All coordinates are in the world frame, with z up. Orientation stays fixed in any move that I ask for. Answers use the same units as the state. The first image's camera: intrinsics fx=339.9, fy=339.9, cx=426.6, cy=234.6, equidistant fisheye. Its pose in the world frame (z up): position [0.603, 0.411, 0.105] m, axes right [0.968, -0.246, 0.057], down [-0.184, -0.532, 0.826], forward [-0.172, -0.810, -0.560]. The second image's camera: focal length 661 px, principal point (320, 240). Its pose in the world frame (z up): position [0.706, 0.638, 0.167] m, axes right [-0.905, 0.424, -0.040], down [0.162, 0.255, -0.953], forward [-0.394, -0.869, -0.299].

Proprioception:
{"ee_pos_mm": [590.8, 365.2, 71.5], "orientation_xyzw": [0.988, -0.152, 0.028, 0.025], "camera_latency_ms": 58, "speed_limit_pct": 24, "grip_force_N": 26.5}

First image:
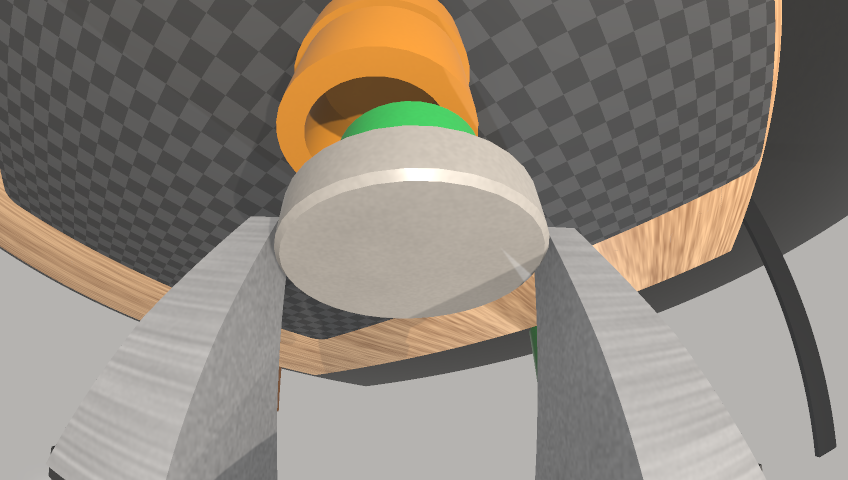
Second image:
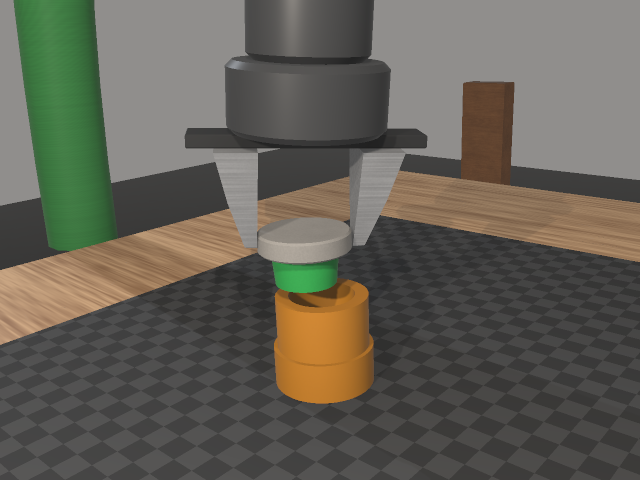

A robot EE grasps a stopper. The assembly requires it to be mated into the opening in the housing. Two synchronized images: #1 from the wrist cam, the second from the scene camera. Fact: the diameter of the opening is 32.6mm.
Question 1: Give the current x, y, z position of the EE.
[590.8, 365.2, 71.5]

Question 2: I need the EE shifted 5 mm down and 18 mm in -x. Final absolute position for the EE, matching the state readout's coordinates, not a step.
[572.8, 365.2, 66.5]
